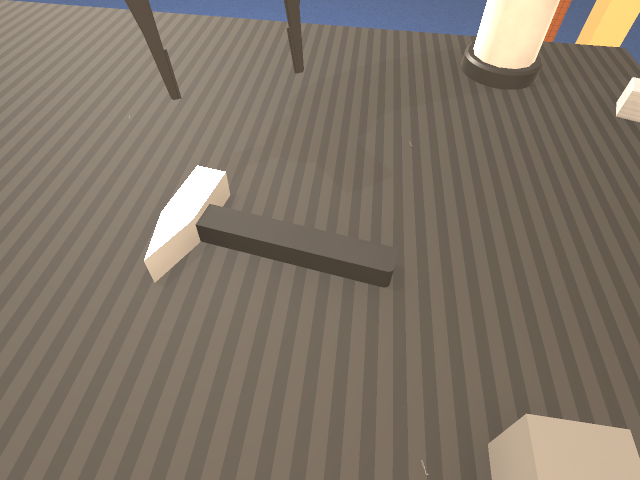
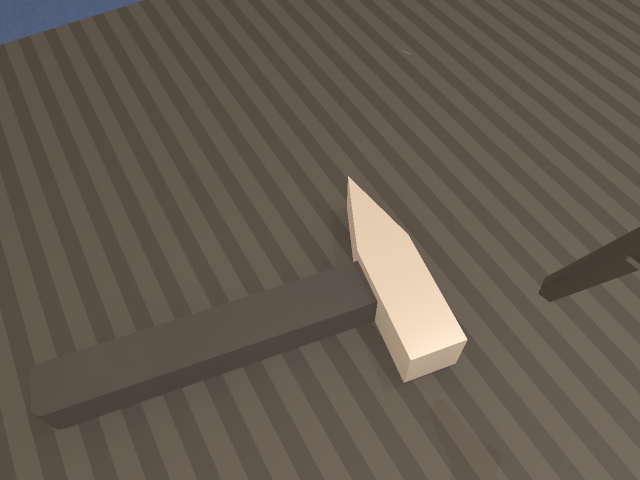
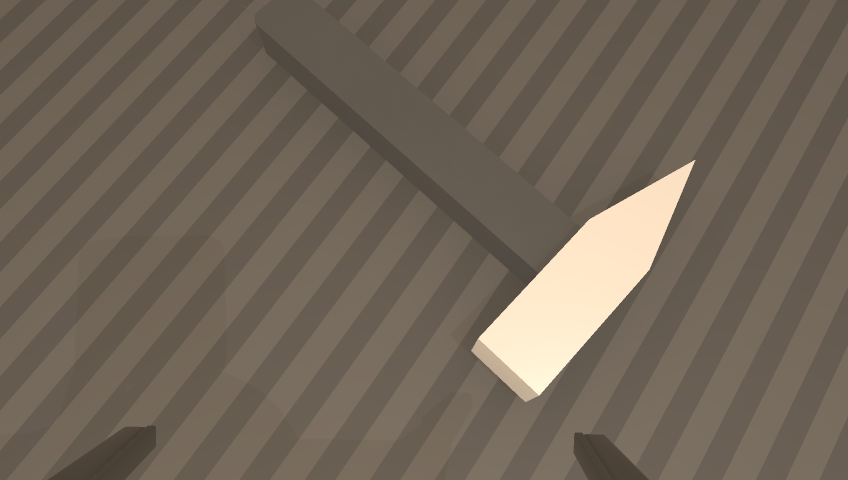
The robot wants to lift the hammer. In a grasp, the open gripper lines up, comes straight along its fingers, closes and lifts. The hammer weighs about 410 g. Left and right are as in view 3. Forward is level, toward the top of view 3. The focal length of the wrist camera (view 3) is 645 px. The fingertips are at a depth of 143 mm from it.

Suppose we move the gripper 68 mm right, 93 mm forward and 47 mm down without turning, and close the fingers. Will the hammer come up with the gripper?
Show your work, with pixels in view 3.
Open fingertips: (447, 150) and (719, 156)
Their height above the table: 29 mm
Way in: clear.
Between the pads: nothing. They close 5 mm short of it.
Answer: No.
